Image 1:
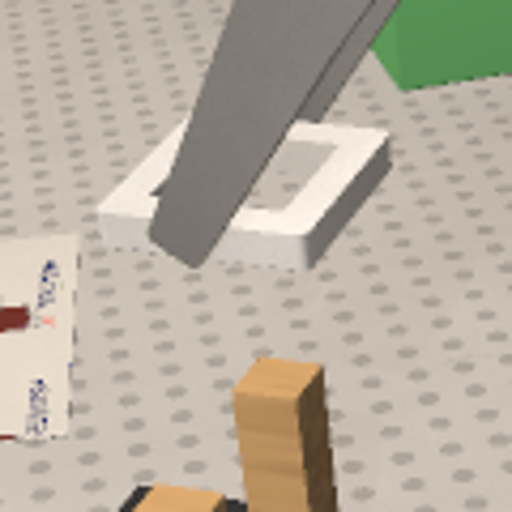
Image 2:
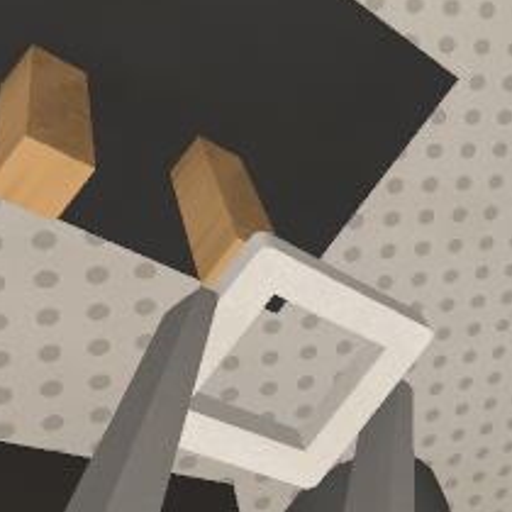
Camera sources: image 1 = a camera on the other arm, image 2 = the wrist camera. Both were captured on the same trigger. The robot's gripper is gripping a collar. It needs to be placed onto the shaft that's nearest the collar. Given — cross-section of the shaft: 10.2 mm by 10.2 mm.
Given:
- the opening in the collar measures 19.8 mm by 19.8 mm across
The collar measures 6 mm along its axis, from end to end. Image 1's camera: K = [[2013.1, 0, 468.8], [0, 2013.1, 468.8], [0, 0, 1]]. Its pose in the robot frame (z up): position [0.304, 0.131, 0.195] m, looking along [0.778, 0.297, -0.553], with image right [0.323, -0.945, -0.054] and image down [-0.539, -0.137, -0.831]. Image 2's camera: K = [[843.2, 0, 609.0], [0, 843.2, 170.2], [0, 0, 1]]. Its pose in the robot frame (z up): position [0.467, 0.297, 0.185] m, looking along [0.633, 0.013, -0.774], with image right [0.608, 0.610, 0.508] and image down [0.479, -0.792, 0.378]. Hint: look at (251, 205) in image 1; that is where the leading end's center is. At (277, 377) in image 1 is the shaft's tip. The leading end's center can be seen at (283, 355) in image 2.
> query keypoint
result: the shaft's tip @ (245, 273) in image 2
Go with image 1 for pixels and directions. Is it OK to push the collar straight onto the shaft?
Yes. It's lined up and straight, so push it straight on.
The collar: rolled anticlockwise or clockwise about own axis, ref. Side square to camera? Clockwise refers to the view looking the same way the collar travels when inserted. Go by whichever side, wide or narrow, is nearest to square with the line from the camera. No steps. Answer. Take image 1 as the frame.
clockwise
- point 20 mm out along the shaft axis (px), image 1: (262, 255)
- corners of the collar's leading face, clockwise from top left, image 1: (198, 145), (395, 166), (310, 273), (99, 247)
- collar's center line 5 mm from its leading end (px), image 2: (289, 374)
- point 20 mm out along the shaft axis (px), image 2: (267, 333)
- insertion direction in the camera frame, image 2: [-0.51, -0.38, 0.77]
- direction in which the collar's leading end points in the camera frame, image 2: [-0.49, -0.36, 0.80]
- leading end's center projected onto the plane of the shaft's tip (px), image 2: (250, 269)
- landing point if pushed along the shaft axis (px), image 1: (272, 375)
